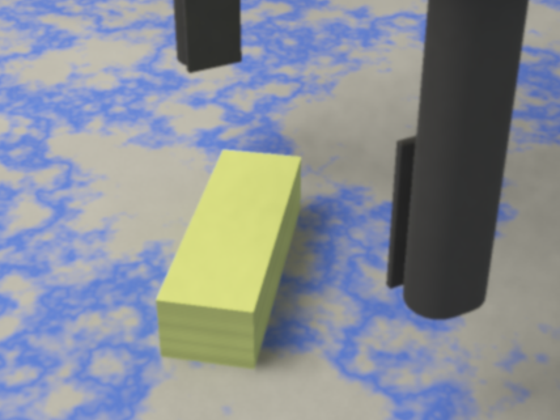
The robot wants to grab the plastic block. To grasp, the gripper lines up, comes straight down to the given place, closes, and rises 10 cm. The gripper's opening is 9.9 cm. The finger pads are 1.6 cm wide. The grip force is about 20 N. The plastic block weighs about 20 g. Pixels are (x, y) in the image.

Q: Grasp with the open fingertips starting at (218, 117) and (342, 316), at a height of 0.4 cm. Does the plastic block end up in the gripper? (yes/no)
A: no
